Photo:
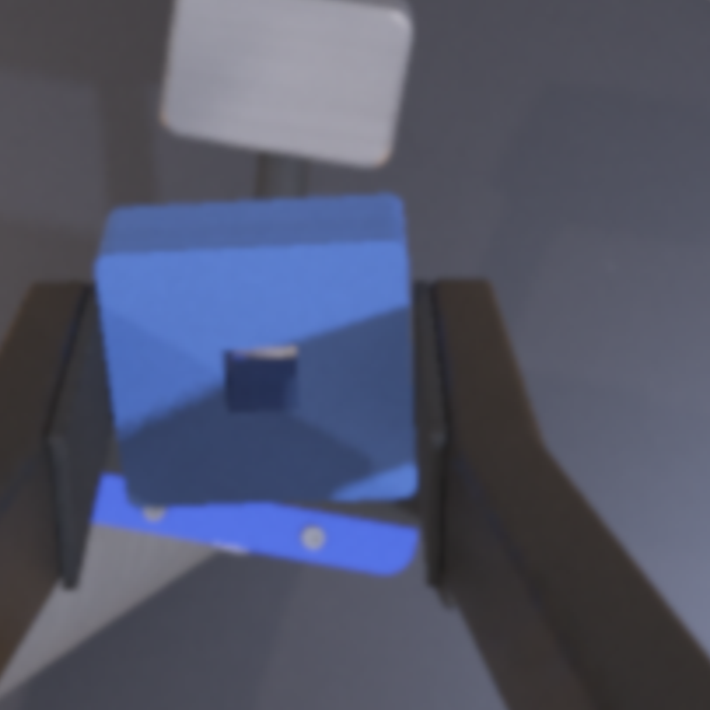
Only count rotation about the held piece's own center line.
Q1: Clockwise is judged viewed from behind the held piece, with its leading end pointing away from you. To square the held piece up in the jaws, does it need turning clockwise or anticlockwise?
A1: Clockwise
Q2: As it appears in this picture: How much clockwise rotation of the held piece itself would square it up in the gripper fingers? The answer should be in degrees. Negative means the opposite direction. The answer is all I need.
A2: 2.7
